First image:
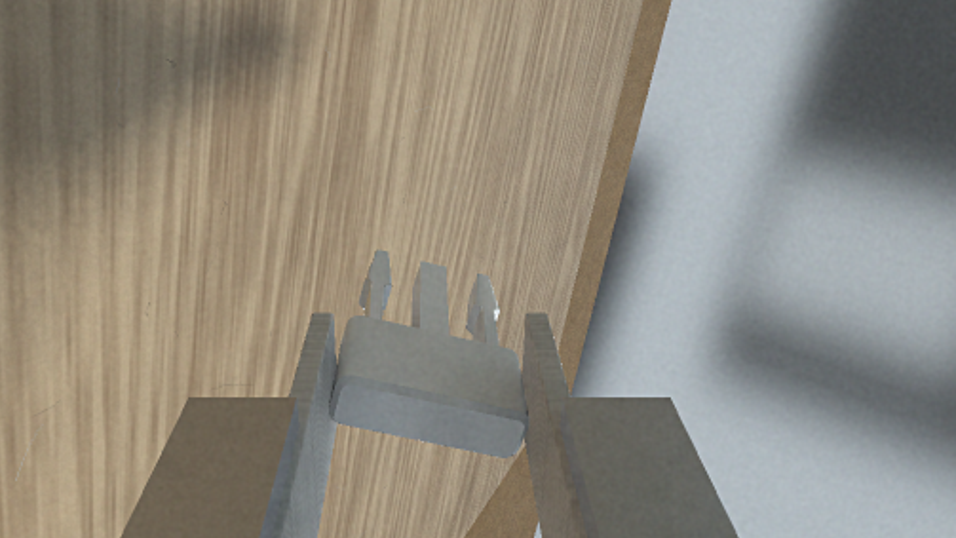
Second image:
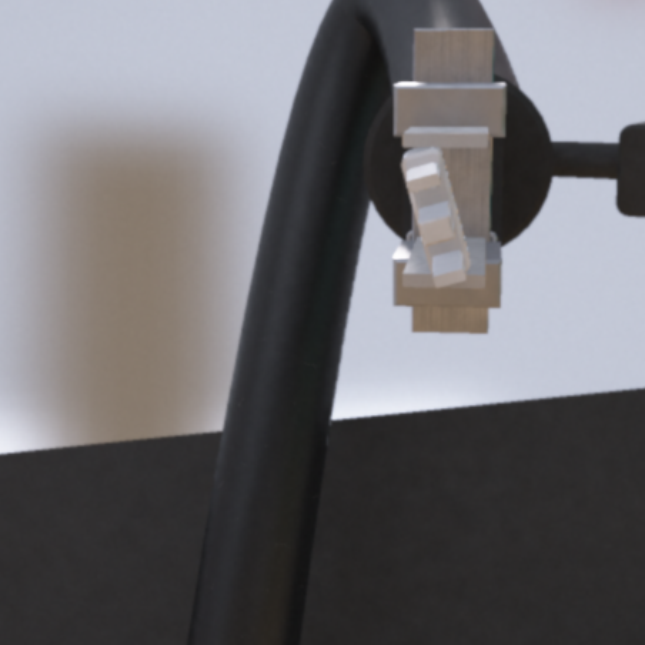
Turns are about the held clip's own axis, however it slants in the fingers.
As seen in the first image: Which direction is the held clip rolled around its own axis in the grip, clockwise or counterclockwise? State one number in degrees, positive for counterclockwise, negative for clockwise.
-15

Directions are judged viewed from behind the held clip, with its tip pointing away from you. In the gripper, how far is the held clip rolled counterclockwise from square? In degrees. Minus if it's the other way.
-15
